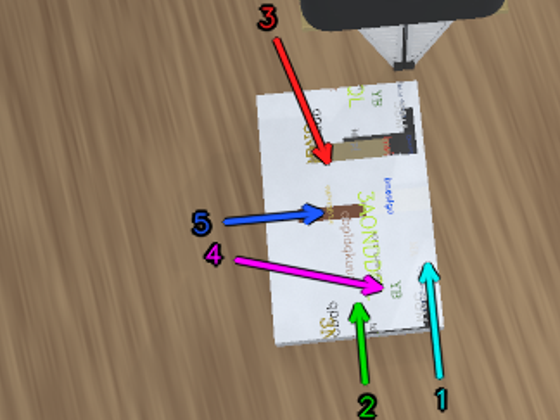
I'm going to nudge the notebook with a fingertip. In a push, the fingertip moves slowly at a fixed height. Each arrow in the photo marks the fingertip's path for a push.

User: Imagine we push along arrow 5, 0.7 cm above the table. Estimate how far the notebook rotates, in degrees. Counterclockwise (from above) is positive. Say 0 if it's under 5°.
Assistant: 0
